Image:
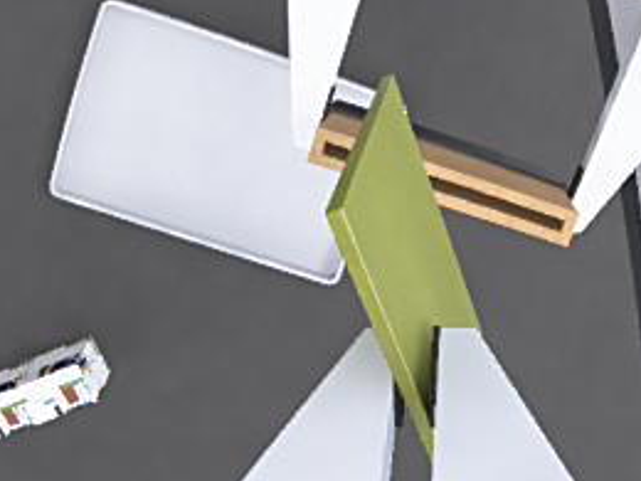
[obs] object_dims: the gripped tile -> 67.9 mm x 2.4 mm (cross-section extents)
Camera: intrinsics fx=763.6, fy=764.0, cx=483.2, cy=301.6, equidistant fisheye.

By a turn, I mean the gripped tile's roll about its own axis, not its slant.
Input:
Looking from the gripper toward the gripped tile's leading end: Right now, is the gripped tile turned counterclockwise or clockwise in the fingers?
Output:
counterclockwise
